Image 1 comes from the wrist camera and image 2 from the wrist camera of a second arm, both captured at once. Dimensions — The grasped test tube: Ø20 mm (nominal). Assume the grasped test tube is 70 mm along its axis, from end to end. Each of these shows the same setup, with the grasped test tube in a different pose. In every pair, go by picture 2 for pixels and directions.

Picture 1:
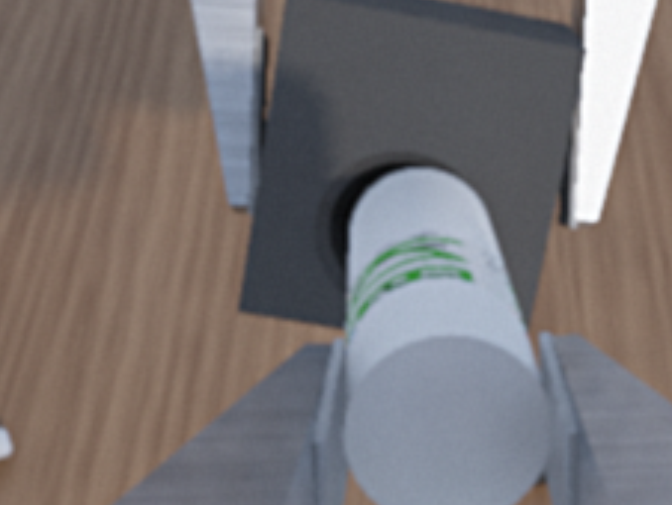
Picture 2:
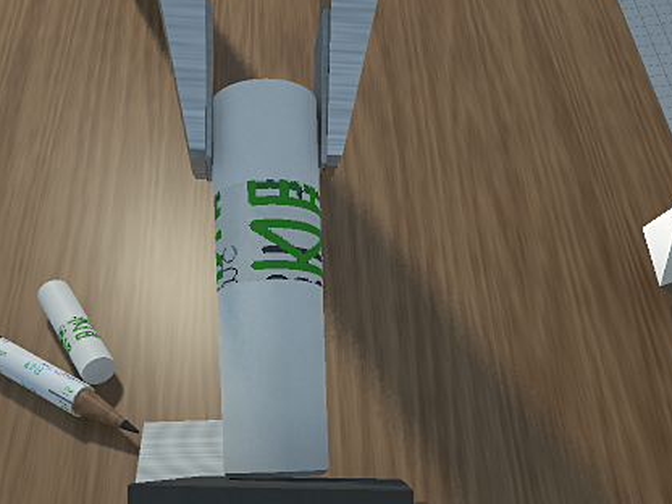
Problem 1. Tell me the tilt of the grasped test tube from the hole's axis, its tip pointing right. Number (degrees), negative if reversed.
+3
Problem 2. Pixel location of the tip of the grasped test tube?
(276, 476)

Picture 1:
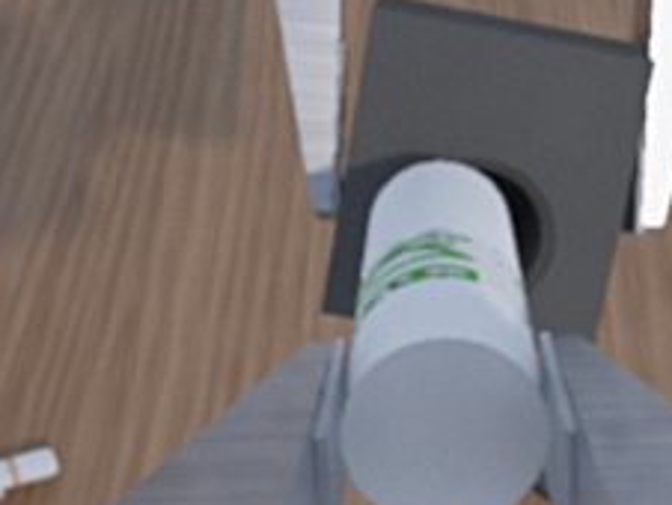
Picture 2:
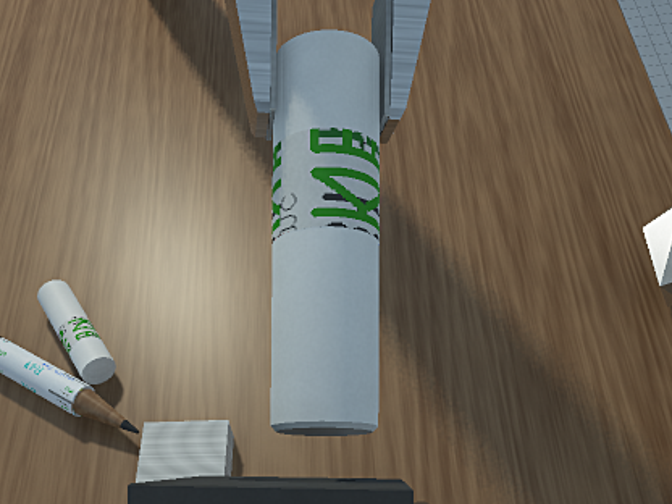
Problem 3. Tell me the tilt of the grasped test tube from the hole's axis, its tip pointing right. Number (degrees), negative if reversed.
0
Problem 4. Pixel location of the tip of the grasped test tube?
(324, 432)
